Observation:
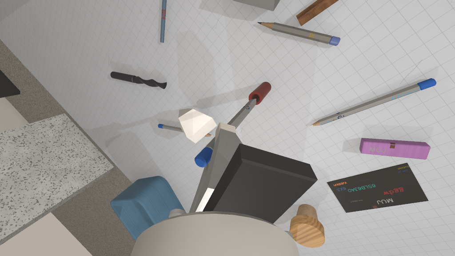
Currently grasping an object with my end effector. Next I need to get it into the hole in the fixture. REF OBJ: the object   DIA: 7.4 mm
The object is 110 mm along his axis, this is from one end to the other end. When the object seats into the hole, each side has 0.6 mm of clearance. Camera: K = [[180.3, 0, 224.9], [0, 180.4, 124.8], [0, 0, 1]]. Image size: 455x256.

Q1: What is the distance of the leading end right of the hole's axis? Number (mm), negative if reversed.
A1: 0.9
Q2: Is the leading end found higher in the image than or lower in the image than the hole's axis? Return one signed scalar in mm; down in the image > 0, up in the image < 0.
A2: 0.4
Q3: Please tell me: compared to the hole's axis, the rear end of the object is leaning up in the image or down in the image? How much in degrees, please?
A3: down, 2°
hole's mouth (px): (255, 98)
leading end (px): (255, 98)
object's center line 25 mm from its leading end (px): (248, 107)
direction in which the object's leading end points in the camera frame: [0.41, -0.43, 0.81]
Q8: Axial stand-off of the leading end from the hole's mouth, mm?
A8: Can't tell exactly at this size: roughly 0 to 15 mm. A closer look would settle it.
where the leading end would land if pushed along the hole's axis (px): (255, 98)
